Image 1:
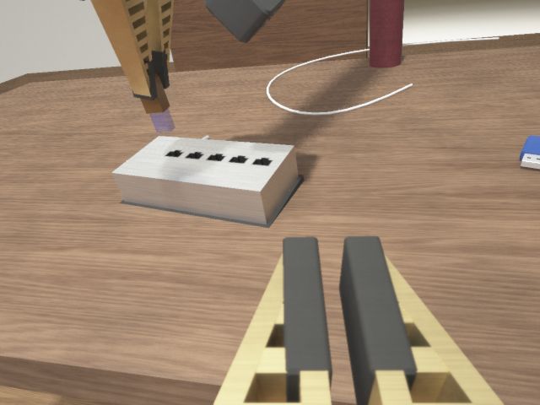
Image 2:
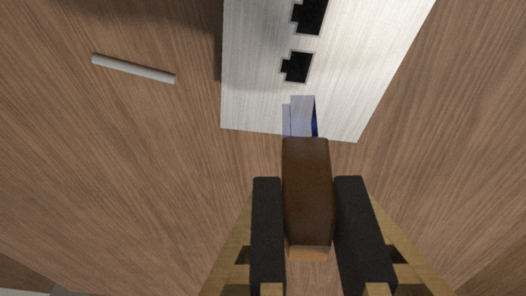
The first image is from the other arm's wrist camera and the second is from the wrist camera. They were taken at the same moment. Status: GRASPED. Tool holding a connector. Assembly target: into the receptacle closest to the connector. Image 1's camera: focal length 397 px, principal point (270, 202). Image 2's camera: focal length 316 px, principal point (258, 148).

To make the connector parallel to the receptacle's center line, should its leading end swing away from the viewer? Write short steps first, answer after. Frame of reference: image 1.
Leading end at (166, 130)
20 mm back along its center line: (155, 103)
If it were straight, that would be at (157, 103)
The difference has a component of 0.3 px away from the viewer
At about 0.49 px/mm, that's 0.3 / 0.49 = 0.6 mm
Its back end leans asin(0.6 / 20) = 2° that way, so its leading end points toward the viewer
So: Yes

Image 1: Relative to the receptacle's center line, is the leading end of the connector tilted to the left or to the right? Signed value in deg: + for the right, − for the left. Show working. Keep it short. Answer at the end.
Leading end at (166, 130)
20 mm back along its center line: (155, 103)
If it were straight, that would be at (157, 103)
The difference has a component of 1.3 px to the left
At about 1.52 px/mm, that's 1.3 / 1.52 = 0.9 mm
Its back end leans asin(0.9 / 20) = 3° that way, so its leading end points to the right
So: 3

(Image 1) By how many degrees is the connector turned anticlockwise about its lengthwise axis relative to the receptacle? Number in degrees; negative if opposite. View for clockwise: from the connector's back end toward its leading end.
9
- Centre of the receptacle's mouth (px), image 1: (174, 154)
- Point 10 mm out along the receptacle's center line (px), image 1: (170, 142)
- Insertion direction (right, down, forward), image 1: [0.15, 0.80, 0.58]
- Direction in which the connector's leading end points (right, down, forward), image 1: [0.20, 0.80, 0.56]
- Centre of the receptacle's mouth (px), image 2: (298, 67)
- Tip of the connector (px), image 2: (300, 109)
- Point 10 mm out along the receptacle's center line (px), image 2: (299, 88)
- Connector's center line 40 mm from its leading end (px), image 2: (308, 248)
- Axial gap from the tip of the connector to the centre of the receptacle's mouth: 19.3 mm
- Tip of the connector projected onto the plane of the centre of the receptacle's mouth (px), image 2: (298, 67)
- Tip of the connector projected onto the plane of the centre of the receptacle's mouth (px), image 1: (174, 154)
